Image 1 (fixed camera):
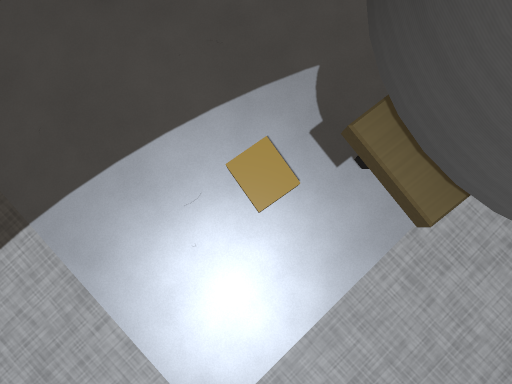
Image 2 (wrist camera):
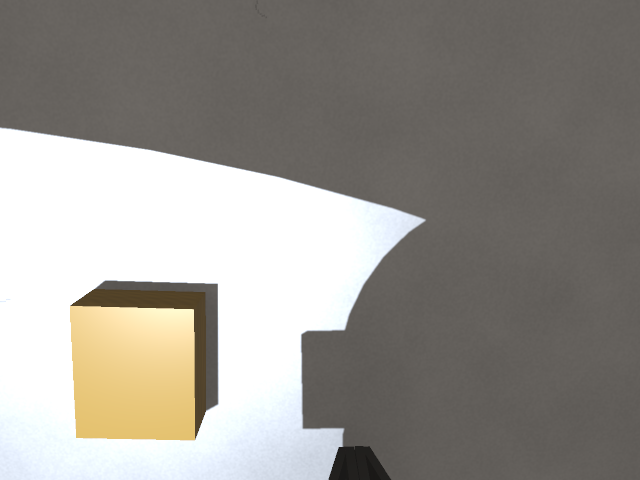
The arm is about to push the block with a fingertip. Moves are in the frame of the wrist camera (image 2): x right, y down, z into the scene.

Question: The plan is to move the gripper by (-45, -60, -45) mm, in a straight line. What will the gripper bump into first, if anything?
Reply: Nothing
